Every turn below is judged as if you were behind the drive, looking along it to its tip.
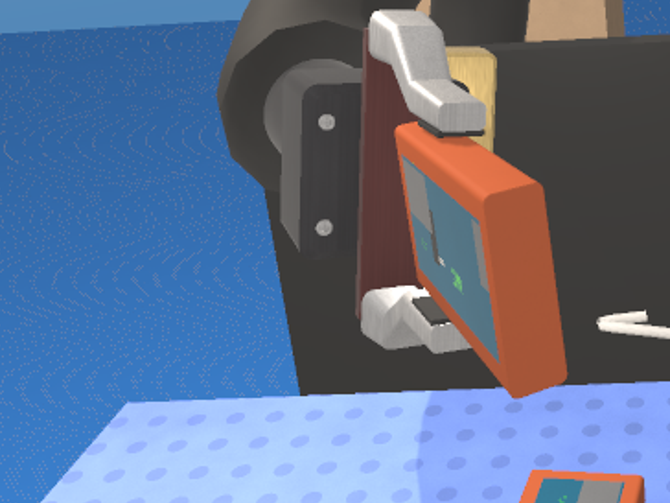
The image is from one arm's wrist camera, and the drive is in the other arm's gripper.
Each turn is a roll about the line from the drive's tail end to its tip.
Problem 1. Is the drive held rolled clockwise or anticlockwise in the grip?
clockwise

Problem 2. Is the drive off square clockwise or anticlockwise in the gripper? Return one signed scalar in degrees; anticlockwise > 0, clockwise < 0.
-10
